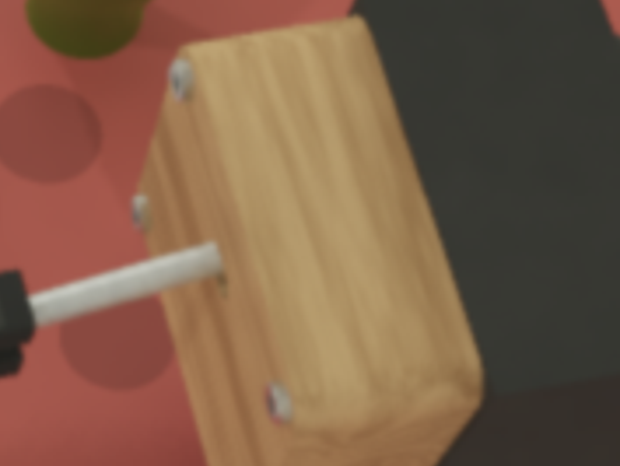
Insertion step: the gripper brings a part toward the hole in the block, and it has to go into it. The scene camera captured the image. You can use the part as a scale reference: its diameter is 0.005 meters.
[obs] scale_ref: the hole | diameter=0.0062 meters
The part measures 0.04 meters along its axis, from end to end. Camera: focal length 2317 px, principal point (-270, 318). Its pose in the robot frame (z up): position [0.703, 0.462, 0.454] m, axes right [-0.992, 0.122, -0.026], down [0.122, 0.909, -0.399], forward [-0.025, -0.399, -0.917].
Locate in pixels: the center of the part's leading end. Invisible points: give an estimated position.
(216, 258)

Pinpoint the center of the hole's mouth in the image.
(221, 278)

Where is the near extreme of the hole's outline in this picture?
(226, 278)

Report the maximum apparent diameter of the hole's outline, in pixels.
41

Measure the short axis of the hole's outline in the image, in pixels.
11

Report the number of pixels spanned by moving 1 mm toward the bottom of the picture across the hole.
6.6

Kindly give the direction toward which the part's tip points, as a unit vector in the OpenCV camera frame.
[0.96, -0.29, -0.02]

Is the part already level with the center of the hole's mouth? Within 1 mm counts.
yes

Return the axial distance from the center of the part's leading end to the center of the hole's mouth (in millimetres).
0

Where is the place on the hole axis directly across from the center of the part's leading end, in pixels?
(218, 279)

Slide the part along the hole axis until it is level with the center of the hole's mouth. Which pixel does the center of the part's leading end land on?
(220, 257)

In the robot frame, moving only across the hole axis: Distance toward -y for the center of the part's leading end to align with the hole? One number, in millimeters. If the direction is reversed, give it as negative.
-2

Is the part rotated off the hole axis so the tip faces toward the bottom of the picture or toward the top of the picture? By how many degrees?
7 deg up

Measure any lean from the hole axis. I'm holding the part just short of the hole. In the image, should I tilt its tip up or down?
Down

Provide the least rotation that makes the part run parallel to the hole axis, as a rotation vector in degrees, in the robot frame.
[0, -6, -5]

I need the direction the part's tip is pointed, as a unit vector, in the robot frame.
[-0.98, -0.14, 0.11]

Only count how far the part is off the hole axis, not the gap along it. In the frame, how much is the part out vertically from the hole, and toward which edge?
3 mm, toward the top edge

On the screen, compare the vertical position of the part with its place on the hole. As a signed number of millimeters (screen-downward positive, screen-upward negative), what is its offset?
-3 mm
